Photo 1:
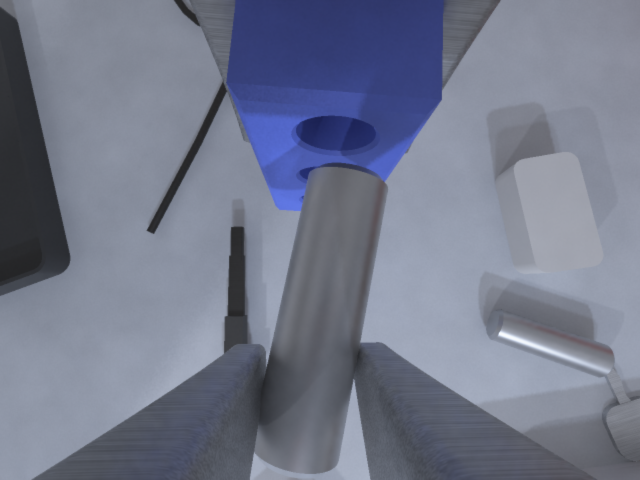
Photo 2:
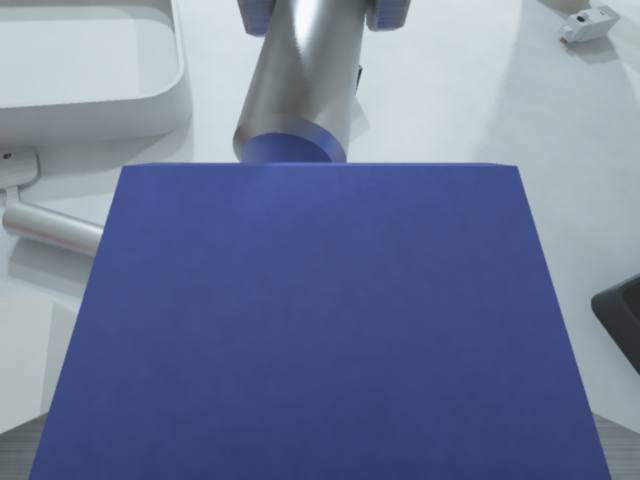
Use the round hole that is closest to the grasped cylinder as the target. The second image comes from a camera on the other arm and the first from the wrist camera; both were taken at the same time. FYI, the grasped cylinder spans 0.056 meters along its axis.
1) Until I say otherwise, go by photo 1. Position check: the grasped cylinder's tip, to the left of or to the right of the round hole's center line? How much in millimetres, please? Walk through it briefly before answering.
Leading end at [349, 176], round hole at [335, 138]
Gap along the axis ≈ 8.4 mm
Pushed straight in, it lands at [351, 138]
Its miss has a component of 16.0 px to the right
Scale that way ≈ 4.65 px/mm
Offset = 16.0 / 4.65 = 3.4 mm
Answer: 3.4 mm right

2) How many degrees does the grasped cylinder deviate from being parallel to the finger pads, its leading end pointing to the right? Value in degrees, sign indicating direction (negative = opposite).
12

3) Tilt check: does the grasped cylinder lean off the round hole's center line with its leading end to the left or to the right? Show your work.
Leading end at [349, 176]
50 mm back along its center line: [299, 423]
If it were straight, that would be at [335, 429]
The difference has a component of 35.9 px to the left
At about 5.27 px/mm, that's 35.9 / 5.27 = 6.8 mm
Its back end leans asin(6.8 / 50) = 8° that way, so its leading end points to the right
Answer: right
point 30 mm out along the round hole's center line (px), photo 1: [326, 277]
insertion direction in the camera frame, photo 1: [0.07, -0.99, 0.15]
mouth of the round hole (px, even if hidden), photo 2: [310, 219]
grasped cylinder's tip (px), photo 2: [287, 166]
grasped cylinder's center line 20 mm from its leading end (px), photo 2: [308, 72]
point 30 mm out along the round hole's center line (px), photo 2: [312, 67]
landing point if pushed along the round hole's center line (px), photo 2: [285, 217]

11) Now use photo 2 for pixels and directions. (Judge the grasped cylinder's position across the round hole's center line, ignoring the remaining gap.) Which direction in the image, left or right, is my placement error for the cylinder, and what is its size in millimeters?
Left, 3.4 mm

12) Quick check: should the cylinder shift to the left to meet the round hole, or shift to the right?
It should shift to the right.
